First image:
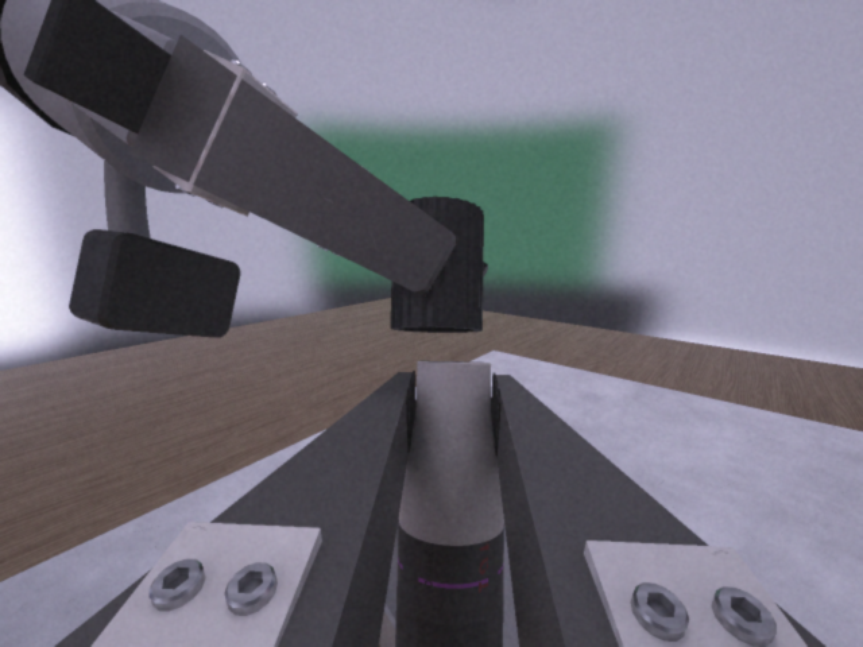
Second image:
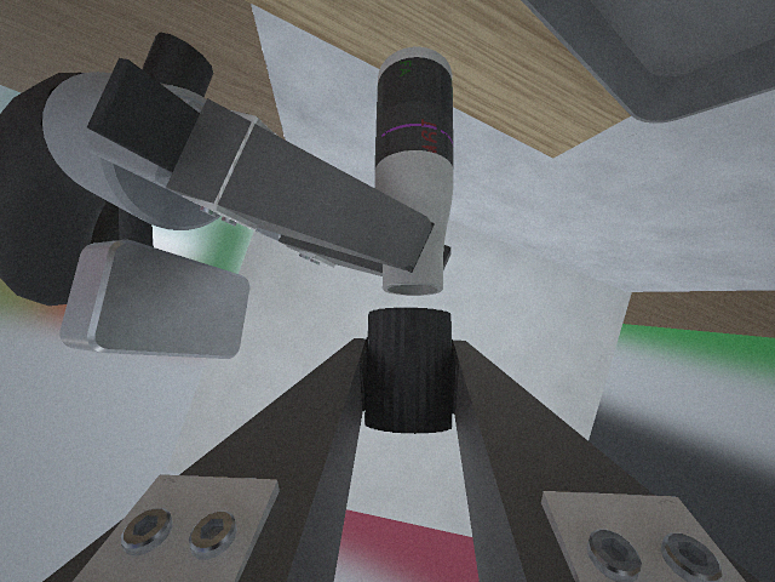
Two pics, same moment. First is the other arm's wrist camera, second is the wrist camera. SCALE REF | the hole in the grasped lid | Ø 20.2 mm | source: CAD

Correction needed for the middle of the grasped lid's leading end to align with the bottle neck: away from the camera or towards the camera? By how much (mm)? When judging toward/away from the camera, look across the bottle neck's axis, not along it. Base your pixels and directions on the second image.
Away, 4.8 mm
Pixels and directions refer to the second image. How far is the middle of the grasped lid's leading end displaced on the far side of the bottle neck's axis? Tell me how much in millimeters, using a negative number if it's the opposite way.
-4.8
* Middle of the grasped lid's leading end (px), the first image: [436, 330]
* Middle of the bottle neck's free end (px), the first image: [454, 361]
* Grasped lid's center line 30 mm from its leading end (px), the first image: [438, 219]
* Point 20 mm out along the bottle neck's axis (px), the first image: [455, 285]
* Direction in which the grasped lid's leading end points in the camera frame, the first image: [-0.02, 1.00, -0.07]
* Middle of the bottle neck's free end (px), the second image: [412, 290]
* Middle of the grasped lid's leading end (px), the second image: [409, 314]
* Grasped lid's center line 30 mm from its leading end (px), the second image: [408, 420]
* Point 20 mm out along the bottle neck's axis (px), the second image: [411, 354]
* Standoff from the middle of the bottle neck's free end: 8.2 mm
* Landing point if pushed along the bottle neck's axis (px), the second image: [409, 286]
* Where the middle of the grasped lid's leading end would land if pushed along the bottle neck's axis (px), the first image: [435, 361]
